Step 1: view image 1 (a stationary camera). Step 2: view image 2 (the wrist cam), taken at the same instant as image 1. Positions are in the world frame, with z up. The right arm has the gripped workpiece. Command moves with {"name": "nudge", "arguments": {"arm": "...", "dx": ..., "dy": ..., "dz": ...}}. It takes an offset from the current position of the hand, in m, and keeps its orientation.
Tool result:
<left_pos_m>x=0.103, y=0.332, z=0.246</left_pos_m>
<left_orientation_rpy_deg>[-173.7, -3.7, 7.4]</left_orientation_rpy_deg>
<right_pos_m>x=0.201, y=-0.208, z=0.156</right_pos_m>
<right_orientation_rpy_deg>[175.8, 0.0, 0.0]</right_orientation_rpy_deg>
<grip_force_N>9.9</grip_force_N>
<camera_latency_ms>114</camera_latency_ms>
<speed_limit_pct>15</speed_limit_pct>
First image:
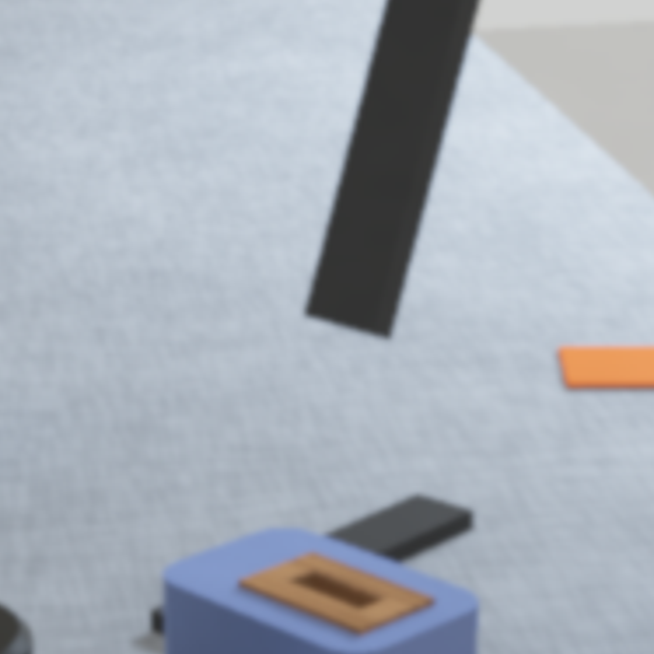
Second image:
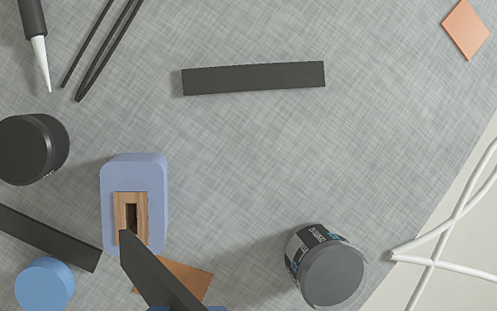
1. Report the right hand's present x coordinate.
0.201 m
